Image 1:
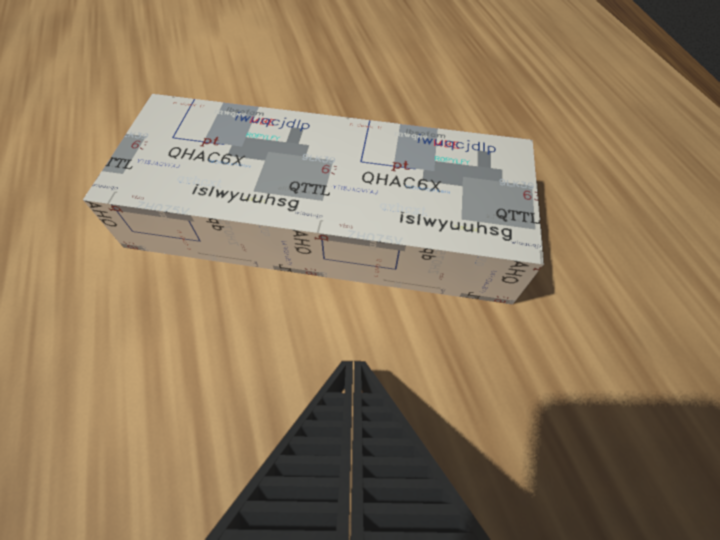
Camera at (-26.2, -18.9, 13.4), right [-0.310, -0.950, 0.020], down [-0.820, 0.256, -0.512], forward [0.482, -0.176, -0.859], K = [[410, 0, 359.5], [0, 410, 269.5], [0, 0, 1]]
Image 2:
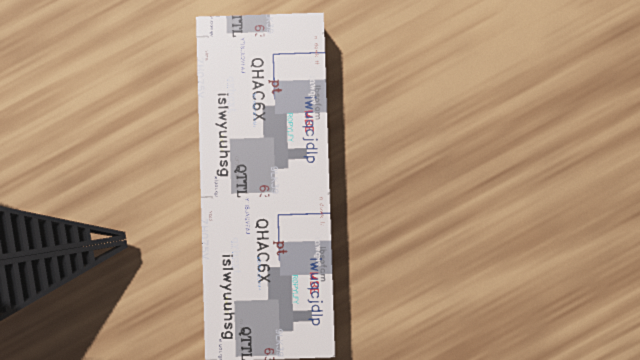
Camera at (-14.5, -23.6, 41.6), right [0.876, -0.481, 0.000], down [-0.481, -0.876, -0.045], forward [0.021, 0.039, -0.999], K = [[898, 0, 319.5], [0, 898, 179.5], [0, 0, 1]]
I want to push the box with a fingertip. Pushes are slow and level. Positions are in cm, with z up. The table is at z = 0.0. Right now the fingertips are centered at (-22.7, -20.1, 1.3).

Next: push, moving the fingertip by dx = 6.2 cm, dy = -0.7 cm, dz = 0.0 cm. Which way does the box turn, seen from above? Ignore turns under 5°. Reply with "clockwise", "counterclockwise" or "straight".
straight

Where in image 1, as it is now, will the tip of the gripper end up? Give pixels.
(322, 210)
